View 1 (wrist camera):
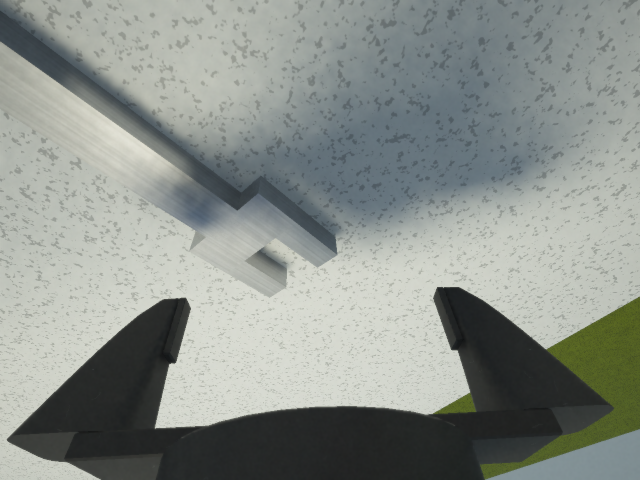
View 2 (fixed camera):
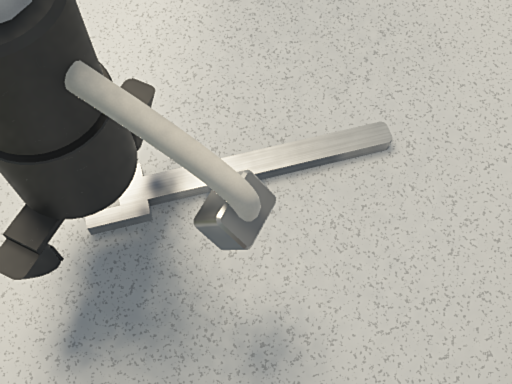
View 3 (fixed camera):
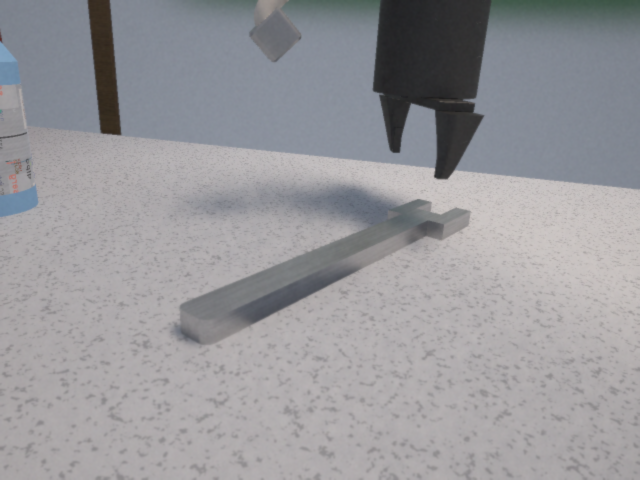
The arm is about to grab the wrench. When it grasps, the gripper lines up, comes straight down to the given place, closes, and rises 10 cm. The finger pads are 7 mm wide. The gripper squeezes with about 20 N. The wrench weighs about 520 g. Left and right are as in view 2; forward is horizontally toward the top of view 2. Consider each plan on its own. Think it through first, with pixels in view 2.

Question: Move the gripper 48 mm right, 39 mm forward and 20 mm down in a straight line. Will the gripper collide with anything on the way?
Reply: Path of the gripper's tip: (97, 202) to (175, 167)
Height above the table: 43 mm to 23 mm
Nothing is in the way.
Answer: No

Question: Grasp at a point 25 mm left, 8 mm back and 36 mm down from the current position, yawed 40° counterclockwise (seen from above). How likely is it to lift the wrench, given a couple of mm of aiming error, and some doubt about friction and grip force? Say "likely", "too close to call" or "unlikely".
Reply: Open fingertips: (69, 183) and (81, 290)
Their height above the table: 7 mm
Way in: clear.
Between the pads: nothing. They close 6 mm to the side of it.
Answer: unlikely

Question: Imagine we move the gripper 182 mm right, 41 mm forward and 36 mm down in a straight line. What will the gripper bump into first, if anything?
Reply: Path of the gripper's tip: (97, 202) to (352, 176)
Height above the table: 43 mm to 6 mm
After 162 mm, a finger hits the wrench at (343, 136).
Answer: The wrench

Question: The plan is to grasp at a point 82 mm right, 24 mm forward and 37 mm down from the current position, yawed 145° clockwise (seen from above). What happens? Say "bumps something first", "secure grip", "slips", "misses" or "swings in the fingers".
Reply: Open fingertips: (214, 147) and (230, 248)
Their height above the table: 6 mm
Way in: clear.
The fingers overlap it by 6 mm from their tips.
Width at the pads: 20 mm
Once gripped, the pads press on it about 10° from head-on.
Weight: about 520 g
Center of mass: (227, 172), 7 mm horizontally from the middle of where it's gripped
The pads can hold that.
Answer: secure grip

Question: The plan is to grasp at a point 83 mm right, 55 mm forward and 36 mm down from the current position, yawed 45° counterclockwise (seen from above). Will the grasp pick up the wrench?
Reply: Open fingertips: (207, 116) and (241, 207)
Their height above the table: 7 mm
Way in: clear.
The fingers overlap it by 5 mm from their tips.
Width at the pads: 19 mm
Once gripped, the pads press on it head-on.
Weight: about 520 g
Center of mass: (227, 172), 1 mm horizontally from the middle of where it's gripped
The pads can hold that.
Answer: Yes.

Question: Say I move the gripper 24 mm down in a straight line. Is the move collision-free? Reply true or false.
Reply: Path of the gripper's tip: (97, 202) to (106, 217)
Height above the table: 43 mm to 19 mm
Nothing is in the way.
Answer: true
